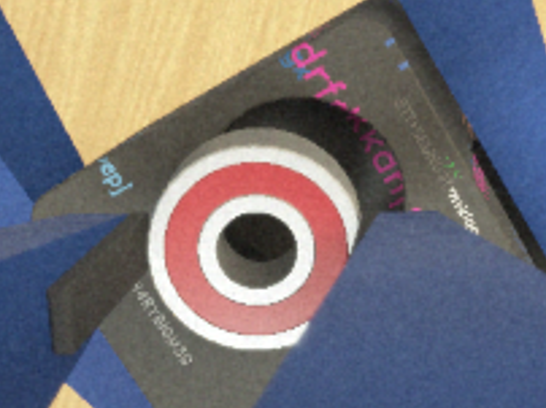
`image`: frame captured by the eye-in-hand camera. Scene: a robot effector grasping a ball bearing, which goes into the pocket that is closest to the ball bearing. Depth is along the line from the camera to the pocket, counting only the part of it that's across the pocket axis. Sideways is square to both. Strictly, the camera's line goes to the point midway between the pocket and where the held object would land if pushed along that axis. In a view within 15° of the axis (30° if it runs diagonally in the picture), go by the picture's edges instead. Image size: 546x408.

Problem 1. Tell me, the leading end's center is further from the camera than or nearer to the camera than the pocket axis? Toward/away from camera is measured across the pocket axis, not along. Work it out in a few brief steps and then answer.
Leading end at (261, 225), pocket at (302, 199)
Gap along the axis ≈ 1.7 mm
Pushed straight in, it lands at (263, 222)
Its miss has a component of 38.7 px further from the camera
Scale that way ≈ 7.32 px/mm
Offset = 38.7 / 7.32 = 5.3 mm
Answer: Further

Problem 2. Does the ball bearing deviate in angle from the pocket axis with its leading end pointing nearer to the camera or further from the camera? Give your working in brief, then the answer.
If it were straight, the ball bearing would be seen about 19° from end-on
It's seen about 16° from end-on
Its rear end leans 19 - 16 = 3° nearer to the camera, so its leading end points further from the camera
Answer: Further
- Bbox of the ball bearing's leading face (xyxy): [159, 128, 360, 318]
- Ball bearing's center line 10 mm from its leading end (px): (257, 247)
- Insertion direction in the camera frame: [0.00, -0.26, 0.97]
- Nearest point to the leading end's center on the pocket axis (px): (300, 203)
